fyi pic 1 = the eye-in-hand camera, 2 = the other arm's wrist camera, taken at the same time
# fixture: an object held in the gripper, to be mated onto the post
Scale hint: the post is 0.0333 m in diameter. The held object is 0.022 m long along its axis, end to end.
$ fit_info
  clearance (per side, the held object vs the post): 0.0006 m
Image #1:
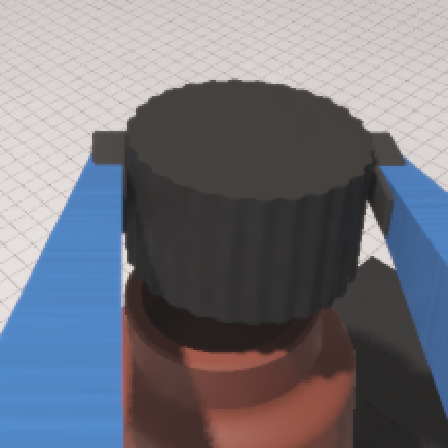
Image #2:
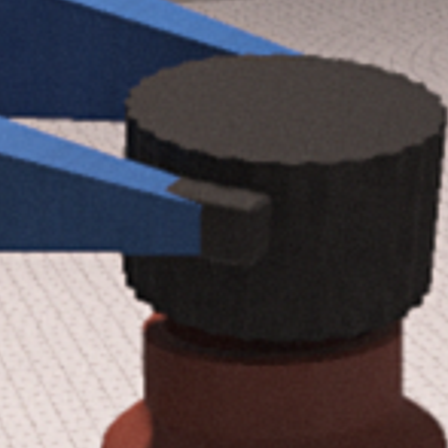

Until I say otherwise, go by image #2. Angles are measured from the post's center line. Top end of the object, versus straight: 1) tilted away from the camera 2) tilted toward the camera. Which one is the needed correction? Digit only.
1
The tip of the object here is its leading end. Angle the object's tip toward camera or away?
toward
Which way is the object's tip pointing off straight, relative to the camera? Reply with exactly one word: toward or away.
away
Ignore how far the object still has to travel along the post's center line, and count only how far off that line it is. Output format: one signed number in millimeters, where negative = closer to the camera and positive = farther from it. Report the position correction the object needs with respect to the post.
4
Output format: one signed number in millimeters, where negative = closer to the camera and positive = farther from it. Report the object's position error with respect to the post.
-4
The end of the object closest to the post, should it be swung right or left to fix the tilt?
It should be swung right.
